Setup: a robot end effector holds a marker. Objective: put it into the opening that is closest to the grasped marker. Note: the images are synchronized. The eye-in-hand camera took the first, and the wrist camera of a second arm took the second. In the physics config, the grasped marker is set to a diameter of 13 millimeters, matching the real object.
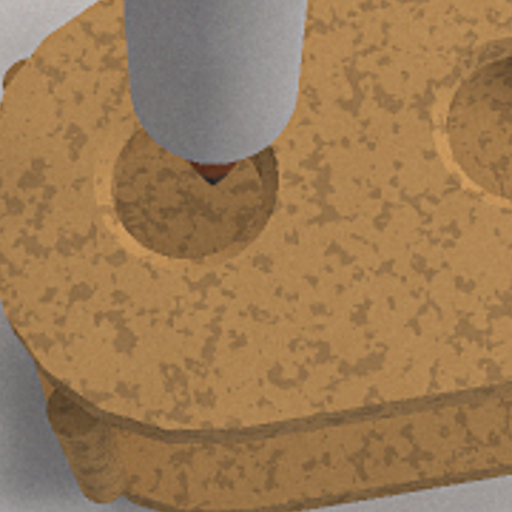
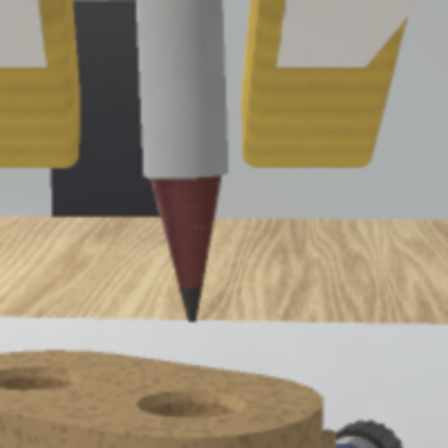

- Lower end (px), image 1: x=213, y=177
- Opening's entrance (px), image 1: x=186, y=179
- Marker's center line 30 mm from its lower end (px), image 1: x=214, y=50
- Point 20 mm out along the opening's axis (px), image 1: x=175, y=107
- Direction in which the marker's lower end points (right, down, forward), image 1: [0.00, 0.44, 0.90]
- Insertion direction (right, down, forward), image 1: [0.04, 0.42, 0.91]
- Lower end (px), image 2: x=192, y=322
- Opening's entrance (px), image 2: x=190, y=403
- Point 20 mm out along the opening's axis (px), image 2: x=190, y=275
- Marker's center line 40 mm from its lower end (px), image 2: x=181, y=60
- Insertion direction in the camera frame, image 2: [0.01, 0.98, 0.18]
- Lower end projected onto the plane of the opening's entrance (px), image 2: x=192, y=396
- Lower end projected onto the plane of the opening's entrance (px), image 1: x=217, y=216
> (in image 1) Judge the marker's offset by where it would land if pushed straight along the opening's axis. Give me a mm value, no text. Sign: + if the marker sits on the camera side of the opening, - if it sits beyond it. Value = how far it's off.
3.8
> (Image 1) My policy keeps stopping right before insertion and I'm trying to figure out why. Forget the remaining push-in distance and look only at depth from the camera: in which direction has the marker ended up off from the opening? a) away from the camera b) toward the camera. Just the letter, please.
b
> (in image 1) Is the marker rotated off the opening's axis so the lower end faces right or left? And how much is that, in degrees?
Left, 2°
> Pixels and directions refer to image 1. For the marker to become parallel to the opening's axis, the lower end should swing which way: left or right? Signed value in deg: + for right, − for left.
2
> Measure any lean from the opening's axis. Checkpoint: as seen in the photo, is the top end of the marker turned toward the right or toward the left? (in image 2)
left
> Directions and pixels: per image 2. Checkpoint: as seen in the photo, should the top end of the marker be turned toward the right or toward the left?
right
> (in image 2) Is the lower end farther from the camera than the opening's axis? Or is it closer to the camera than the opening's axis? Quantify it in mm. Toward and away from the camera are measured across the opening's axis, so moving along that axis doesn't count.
Farther, 4.5 mm
